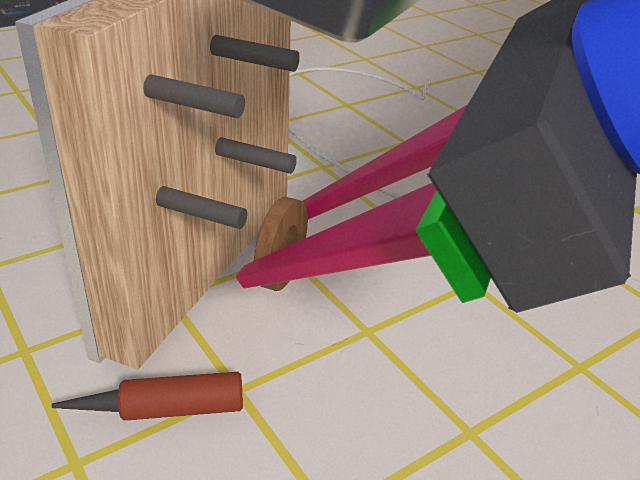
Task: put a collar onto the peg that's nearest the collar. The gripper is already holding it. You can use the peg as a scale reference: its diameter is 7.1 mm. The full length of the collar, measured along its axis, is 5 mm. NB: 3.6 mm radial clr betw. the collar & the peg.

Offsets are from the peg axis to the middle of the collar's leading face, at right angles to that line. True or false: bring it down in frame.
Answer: False
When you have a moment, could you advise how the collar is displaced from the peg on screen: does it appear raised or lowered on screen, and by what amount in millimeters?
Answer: Lowered, 4 mm
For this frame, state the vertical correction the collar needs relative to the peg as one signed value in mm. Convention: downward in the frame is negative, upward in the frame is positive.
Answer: +4 mm
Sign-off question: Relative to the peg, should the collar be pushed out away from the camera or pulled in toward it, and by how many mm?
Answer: In toward the camera, 6 mm
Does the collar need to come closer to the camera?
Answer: Yes.
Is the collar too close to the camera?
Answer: No.
